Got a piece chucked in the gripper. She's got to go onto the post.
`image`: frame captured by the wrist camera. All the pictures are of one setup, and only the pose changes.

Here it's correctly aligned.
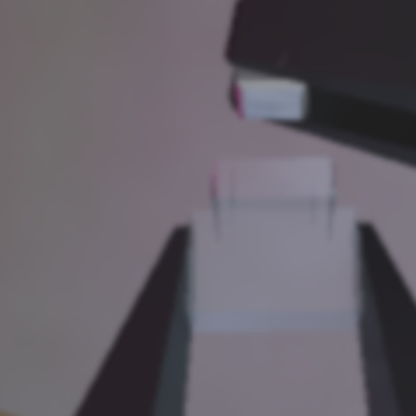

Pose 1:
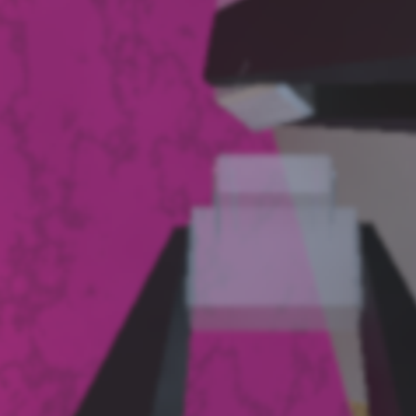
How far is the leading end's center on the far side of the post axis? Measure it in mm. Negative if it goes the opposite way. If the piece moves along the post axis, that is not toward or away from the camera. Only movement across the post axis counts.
4.4

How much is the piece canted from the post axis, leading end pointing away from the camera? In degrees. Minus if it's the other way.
4

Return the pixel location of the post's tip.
[265, 111]

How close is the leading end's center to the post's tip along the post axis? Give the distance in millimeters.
16.0 mm

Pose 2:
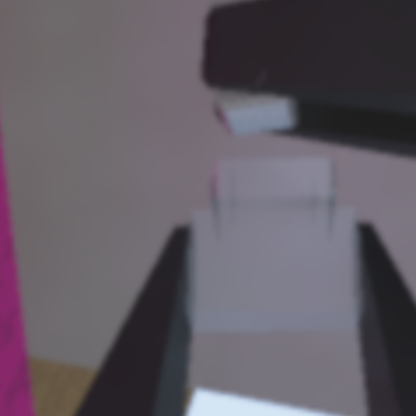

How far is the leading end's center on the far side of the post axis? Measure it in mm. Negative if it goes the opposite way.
4.5

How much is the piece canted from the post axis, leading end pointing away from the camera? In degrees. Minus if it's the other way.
6

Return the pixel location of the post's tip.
[259, 119]

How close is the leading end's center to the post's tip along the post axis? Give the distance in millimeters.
13.5 mm

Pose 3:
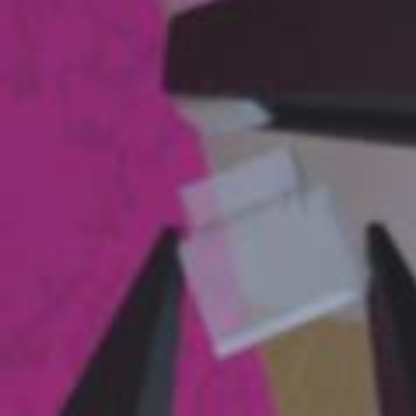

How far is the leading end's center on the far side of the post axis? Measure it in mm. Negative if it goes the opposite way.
-0.4

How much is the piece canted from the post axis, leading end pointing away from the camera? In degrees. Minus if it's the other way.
3

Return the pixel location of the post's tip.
[225, 120]

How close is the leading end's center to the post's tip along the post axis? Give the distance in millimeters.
15.8 mm

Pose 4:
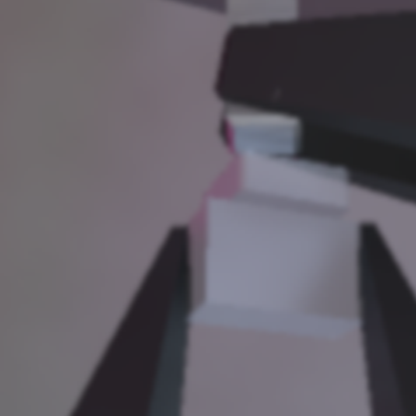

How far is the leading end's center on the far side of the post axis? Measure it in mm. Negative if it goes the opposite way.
2.1

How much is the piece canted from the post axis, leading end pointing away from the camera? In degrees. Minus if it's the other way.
-1

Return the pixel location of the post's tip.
[264, 140]

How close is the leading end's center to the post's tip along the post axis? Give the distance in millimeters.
9.7 mm

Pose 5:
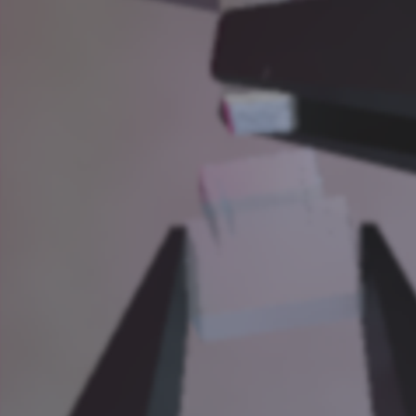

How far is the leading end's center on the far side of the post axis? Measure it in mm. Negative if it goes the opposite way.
0.1

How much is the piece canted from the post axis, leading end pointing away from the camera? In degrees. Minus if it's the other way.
3

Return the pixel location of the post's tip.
[260, 117]

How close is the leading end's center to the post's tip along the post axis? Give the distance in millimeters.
17.5 mm

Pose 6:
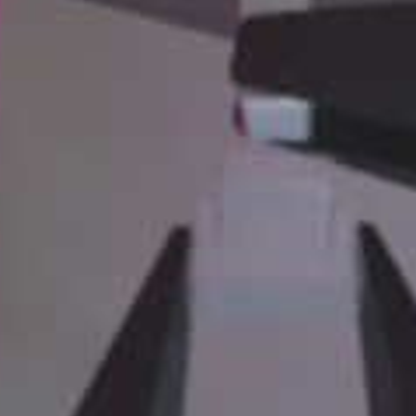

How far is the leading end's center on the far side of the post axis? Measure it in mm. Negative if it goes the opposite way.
5.1

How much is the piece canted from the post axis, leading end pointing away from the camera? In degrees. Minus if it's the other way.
17

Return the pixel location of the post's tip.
[276, 124]

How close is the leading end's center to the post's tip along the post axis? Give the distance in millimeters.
15.3 mm

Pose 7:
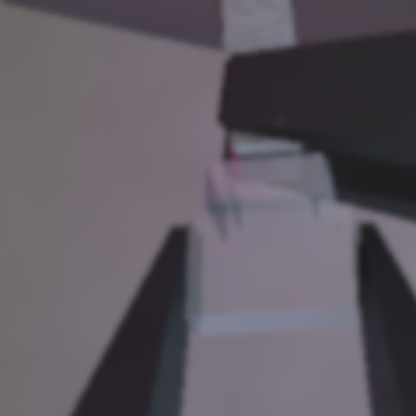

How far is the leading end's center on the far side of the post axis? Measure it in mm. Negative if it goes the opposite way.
0.4

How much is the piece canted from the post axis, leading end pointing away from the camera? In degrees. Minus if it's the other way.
-3

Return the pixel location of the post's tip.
[269, 167]

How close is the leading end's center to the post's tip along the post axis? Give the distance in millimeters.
4.0 mm
